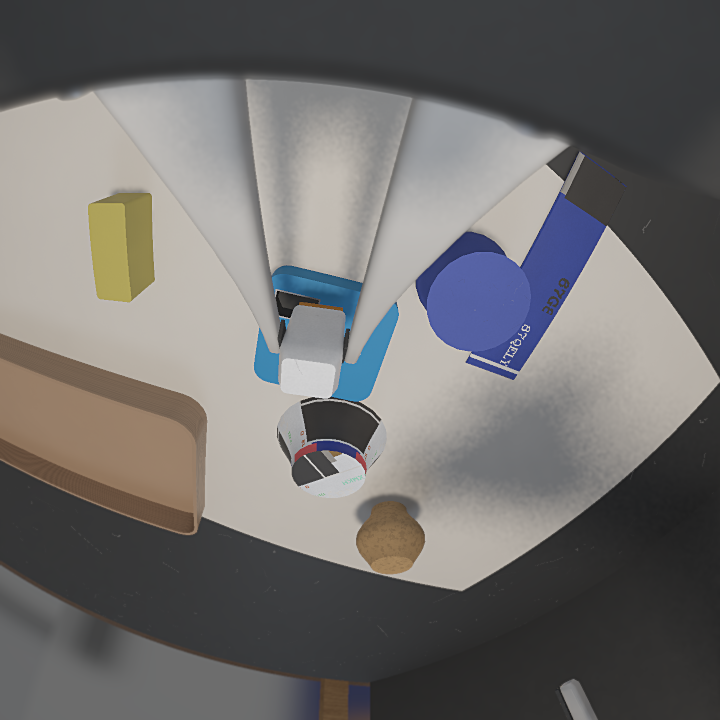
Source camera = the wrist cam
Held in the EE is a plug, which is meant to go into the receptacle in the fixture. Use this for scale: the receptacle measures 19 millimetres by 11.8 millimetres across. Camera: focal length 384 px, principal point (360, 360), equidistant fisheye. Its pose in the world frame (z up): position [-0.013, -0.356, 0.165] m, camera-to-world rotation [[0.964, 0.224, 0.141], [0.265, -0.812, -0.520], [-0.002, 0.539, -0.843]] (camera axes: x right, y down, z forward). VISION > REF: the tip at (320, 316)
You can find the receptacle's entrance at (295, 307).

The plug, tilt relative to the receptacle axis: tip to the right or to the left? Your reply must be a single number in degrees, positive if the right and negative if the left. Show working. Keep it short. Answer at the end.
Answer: Tip at (320, 316)
30 mm back along its center line: (312, 353)
If it were straight, that would be at (312, 353)
The difference has a component of 0.1 px to the right
At about 2.79 px/mm, that's 0.1 / 2.79 = 0.0 mm
Its rear end leans asin(0.0 / 30) = 0° that way
Final answer: 0
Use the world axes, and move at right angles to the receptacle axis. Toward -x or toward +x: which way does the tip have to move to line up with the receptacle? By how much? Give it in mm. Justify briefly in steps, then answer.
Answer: Move to the right ≈ -11.4 mm, along [1.00, -0.05, 0.00]
Move away from the viewer ≈ 2.8 mm, along [-0.05, -1.00, 0.00]
x: -11.4 × 1.0 + 2.8 × -0.05 = -11.5 mm
Final answer: -x, 11.5 mm
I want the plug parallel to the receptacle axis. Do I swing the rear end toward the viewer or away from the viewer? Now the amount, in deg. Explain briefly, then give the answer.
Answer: If it were straight, the plug would be seen about 27° from end-on
It's seen about 27° from end-on
Its rear end leans 27 - 27 = 0°
Final answer: 0°
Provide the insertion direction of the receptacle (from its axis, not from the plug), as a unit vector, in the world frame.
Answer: [0.00, 0.00, -1.00]
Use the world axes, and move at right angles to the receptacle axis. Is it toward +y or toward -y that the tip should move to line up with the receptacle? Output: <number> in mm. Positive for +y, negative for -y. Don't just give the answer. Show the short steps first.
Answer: Move to the right ≈ -11.4 mm, along [1.00, -0.05, 0.00]
Move away from the viewer ≈ 2.8 mm, along [-0.05, -1.00, 0.00]
y: -11.4 × -0.05 + 2.8 × -1.0 = -2.2 mm
Final answer: -2.2
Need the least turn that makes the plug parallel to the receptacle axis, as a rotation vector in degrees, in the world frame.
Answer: [0, 0, 0]
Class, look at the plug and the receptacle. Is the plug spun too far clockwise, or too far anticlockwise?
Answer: anticlockwise
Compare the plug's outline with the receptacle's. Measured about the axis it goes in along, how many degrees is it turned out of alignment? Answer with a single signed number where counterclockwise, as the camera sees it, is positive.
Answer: +6 degrees
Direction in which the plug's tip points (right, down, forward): [0.00, -0.54, 0.84]
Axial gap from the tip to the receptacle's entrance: 7.4 mm
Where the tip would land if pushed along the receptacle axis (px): (321, 308)
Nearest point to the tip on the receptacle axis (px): (292, 314)
